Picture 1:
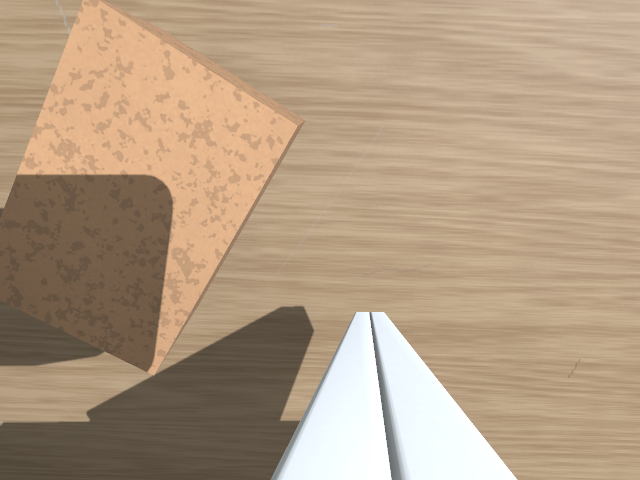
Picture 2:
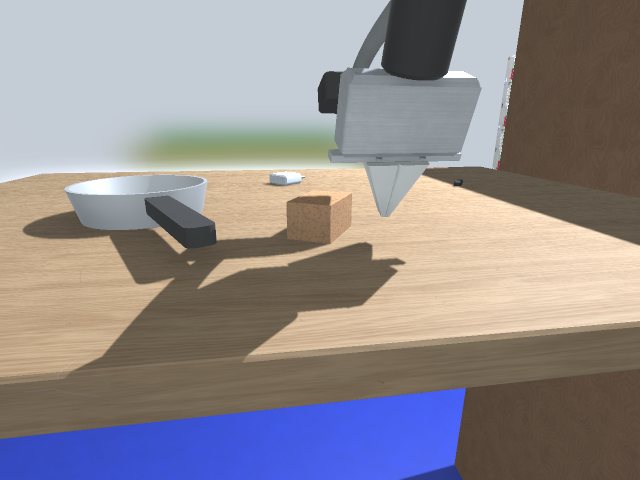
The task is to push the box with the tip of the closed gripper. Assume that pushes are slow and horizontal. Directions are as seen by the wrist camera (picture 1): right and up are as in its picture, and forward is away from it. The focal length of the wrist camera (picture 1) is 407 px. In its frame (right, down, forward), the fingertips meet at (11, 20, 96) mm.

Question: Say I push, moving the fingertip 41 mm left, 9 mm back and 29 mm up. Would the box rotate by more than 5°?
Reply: Yes
